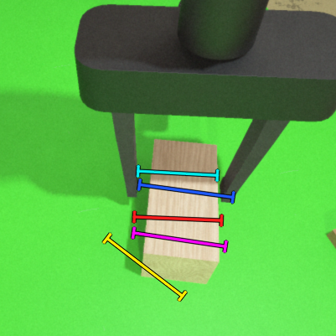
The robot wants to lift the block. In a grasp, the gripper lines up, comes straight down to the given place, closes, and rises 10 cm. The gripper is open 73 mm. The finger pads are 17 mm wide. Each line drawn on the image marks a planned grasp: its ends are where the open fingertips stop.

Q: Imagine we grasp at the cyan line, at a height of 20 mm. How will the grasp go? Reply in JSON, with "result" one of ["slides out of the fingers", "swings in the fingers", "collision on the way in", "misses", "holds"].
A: {"result": "holds"}
